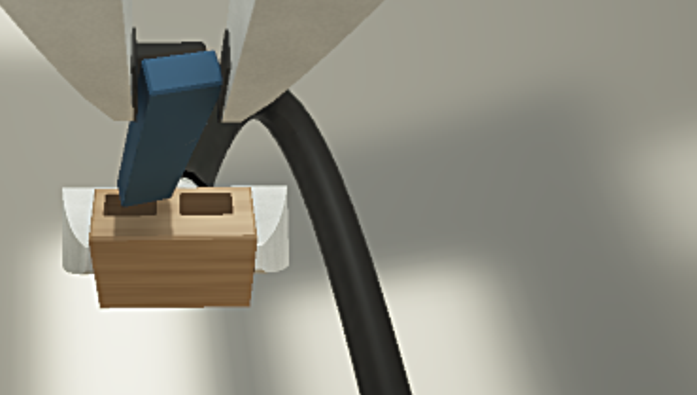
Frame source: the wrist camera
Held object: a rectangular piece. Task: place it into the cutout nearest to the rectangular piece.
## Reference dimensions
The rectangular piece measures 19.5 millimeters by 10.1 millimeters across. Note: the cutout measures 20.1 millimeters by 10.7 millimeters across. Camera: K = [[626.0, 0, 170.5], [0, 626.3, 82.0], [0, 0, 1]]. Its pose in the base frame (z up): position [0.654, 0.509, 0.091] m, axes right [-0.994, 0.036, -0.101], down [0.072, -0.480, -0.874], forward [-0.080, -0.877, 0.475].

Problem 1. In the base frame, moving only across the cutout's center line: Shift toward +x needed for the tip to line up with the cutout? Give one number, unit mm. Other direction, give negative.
6
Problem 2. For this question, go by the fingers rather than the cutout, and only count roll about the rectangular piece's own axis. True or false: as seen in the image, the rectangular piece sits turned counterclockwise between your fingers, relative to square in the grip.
True
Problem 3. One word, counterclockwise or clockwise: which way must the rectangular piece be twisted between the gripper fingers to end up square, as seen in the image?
clockwise
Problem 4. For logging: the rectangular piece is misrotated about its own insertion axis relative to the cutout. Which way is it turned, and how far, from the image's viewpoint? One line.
counterclockwise 15 degrees
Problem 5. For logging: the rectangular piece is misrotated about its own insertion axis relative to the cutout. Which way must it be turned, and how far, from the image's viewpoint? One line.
clockwise 15 degrees
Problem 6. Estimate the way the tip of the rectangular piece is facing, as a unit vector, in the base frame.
[0.10, -0.99, 0.02]
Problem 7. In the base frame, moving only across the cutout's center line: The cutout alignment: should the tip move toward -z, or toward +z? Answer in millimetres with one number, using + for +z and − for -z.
-3
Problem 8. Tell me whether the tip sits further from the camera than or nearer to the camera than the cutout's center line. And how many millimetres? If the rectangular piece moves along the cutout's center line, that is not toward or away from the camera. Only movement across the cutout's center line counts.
Further, 3 mm
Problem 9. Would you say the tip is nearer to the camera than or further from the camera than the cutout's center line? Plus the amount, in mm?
Further, 3 mm
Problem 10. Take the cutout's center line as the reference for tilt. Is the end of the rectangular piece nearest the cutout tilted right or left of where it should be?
left
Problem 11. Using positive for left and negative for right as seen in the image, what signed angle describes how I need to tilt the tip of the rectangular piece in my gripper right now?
-7°
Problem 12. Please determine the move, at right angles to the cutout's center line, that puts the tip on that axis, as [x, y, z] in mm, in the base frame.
[5.7, 0.9, -2.6]
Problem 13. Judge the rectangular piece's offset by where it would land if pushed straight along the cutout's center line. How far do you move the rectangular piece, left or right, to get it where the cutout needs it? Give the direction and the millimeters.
6 mm left
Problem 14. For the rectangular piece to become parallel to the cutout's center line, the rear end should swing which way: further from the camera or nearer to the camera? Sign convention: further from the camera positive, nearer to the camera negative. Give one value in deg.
23
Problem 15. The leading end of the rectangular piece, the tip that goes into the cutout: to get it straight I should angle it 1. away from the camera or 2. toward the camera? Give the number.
2
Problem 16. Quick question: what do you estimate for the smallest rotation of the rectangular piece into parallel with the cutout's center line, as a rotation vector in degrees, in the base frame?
[23, 2, -7]
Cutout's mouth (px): [130, 204]
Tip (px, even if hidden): [144, 190]
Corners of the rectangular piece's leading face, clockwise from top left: [118, 184], [164, 175], [169, 197], [123, 206]
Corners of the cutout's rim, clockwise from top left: [105, 194], [156, 193], [156, 215], [102, 216]
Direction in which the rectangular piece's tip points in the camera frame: [-0.14, 0.47, 0.87]
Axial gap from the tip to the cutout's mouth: 4 mm
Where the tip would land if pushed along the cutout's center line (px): [144, 197]
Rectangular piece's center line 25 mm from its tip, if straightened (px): [141, 144]
